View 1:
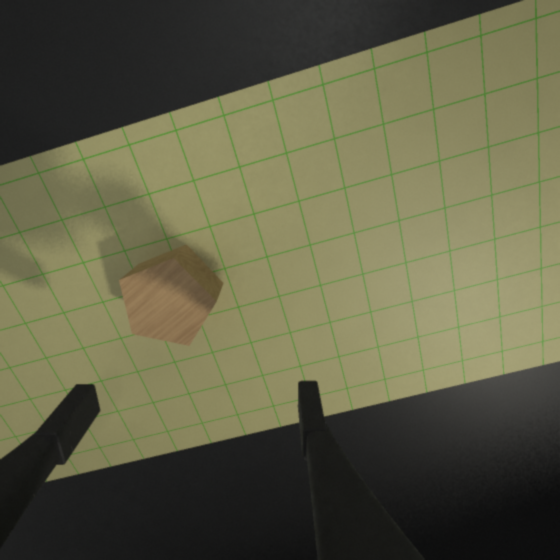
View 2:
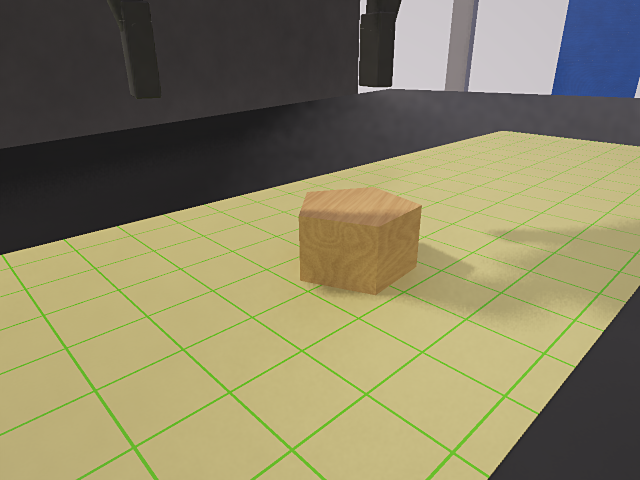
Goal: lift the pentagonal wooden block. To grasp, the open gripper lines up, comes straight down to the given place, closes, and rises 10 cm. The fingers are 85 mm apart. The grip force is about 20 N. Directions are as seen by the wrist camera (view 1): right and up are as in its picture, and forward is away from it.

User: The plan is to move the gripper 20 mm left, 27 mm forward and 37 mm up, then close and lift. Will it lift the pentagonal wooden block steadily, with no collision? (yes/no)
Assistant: no
